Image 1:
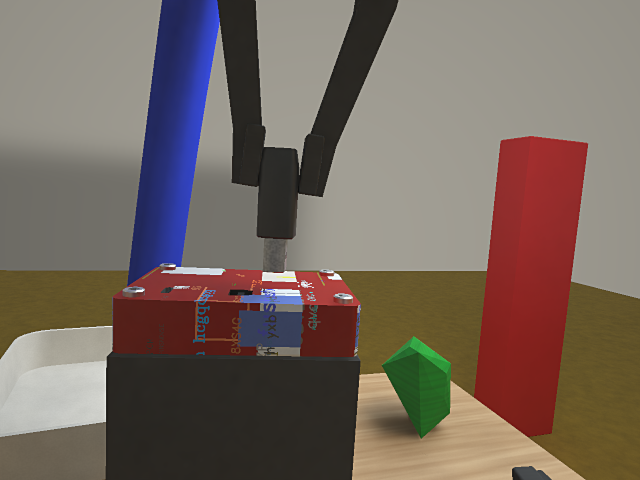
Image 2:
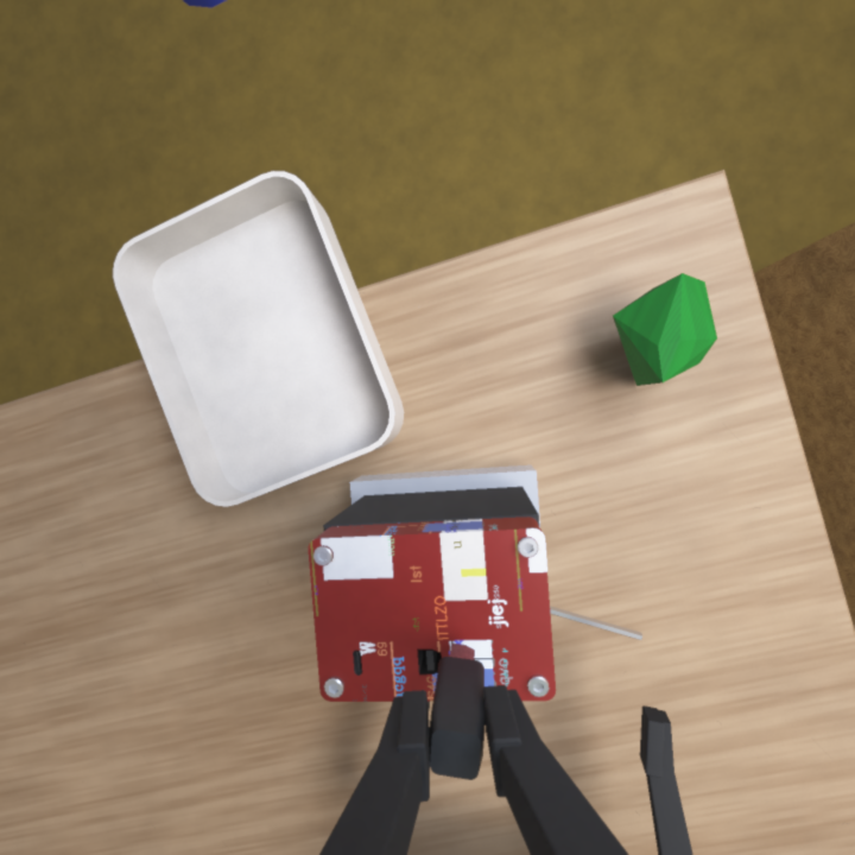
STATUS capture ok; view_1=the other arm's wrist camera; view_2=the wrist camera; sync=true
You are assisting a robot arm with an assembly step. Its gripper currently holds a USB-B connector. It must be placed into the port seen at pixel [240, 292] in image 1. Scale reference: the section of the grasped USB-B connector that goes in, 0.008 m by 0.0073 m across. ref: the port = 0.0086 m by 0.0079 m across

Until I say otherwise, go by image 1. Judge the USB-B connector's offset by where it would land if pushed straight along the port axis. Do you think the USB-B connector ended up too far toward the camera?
No
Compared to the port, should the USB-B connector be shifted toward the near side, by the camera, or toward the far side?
Toward the near side, 4.9 mm.
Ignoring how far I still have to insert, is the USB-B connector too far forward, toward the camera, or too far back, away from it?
It's too far back.
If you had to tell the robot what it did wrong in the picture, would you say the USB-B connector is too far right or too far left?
I'd say it's too far right.
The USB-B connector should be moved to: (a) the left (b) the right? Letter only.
a
